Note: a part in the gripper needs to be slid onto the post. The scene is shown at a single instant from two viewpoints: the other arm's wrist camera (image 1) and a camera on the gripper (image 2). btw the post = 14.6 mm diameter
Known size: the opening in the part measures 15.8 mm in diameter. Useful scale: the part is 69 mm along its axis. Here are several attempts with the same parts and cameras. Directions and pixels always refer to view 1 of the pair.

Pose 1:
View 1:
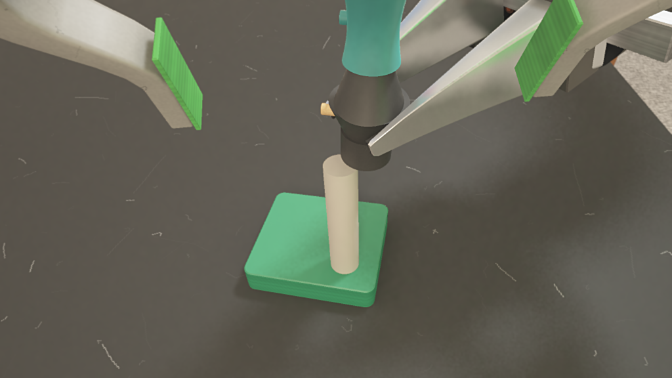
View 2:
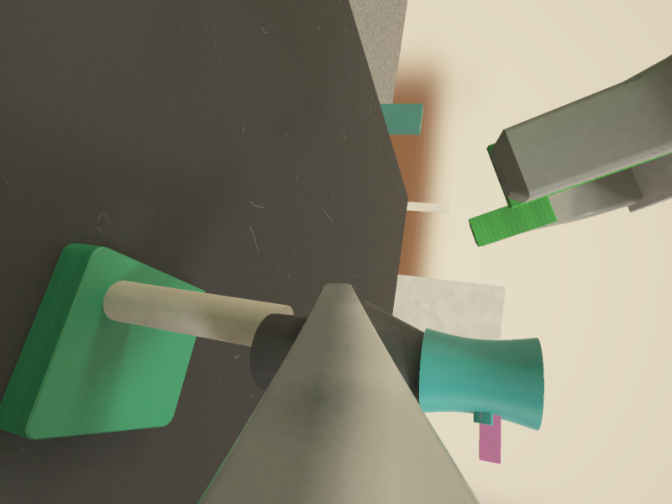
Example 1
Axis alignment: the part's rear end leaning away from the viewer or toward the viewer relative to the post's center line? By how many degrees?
3.9° toward
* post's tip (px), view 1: (340, 165)
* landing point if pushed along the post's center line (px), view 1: (365, 156)
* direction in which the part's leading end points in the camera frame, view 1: [0.01, 0.69, 0.73]

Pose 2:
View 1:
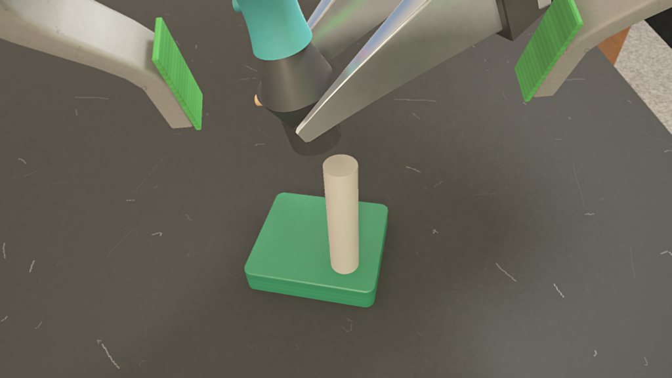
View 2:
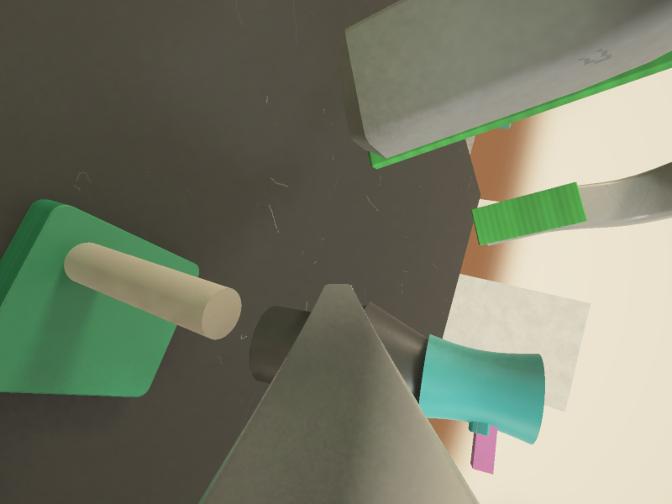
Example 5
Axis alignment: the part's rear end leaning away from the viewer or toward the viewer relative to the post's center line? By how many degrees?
5.6° toward
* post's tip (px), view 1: (340, 165)
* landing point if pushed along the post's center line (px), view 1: (318, 157)
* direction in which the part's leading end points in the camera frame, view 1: [0.22, 0.64, 0.74]

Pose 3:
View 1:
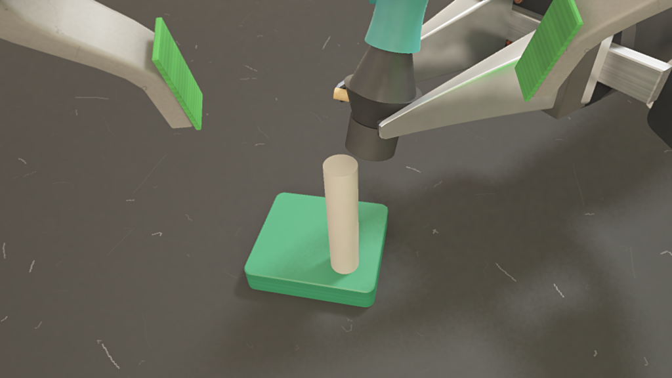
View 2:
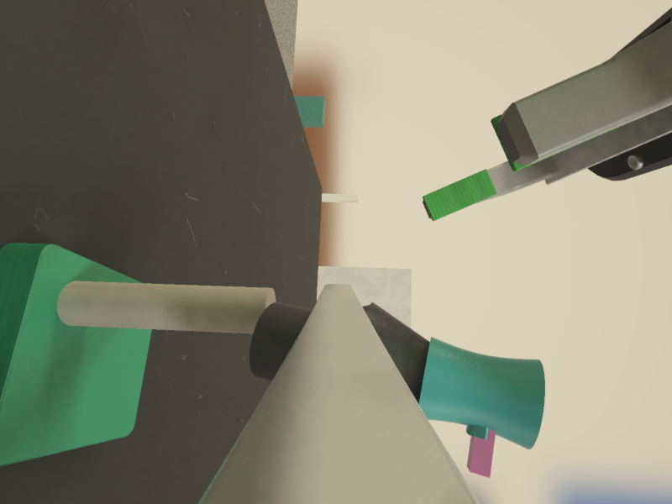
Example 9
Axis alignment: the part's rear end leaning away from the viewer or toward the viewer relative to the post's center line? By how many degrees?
9.1° away
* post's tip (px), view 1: (340, 165)
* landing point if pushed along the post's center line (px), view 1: (369, 153)
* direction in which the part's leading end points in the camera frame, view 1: [-0.14, 0.82, 0.55]

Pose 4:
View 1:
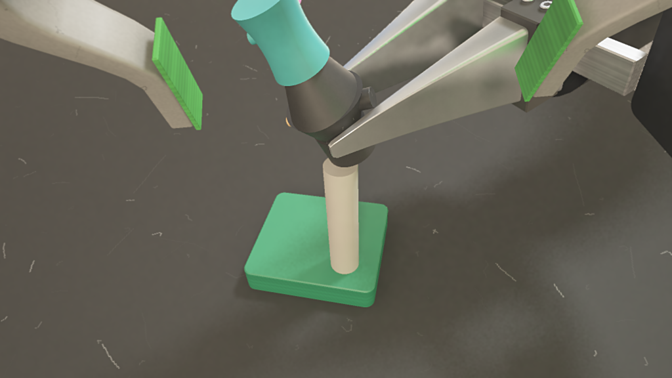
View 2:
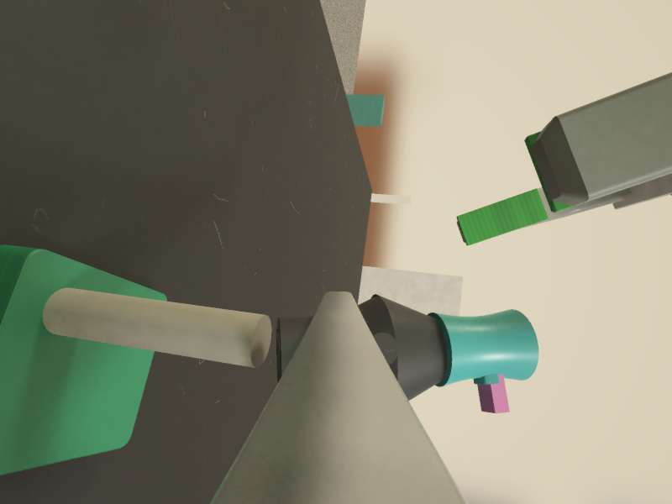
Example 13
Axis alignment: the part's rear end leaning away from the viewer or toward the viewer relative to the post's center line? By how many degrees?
8.6° toward
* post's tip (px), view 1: (340, 165)
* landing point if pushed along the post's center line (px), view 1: (352, 160)
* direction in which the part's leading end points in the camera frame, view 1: [0.41, 0.56, 0.71]

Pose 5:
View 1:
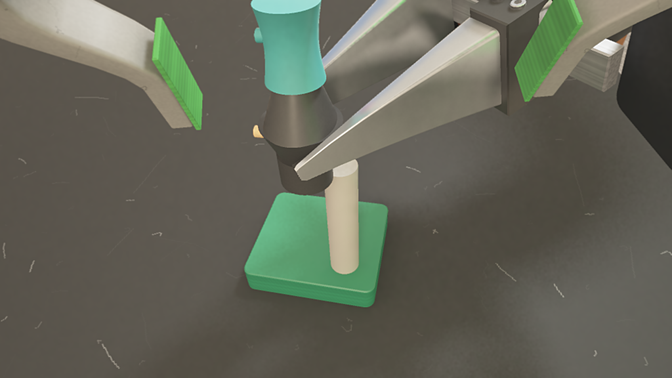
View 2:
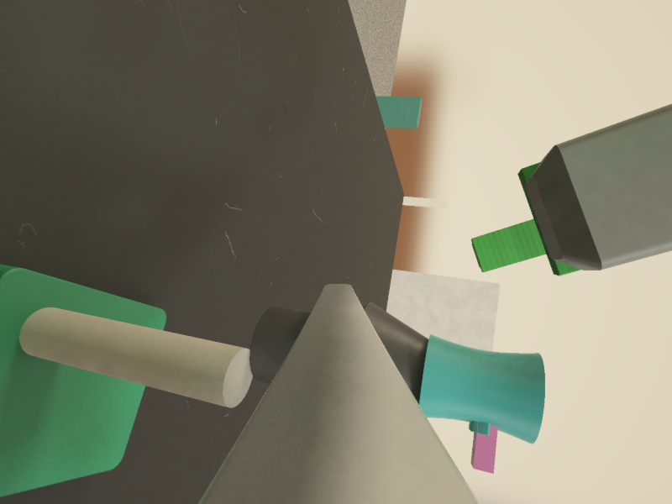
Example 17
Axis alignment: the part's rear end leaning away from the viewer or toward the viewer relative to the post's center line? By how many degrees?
0.0°
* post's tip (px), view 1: (340, 165)
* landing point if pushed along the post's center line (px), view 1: (307, 178)
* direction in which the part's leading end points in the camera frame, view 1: [0.04, 0.73, 0.68]
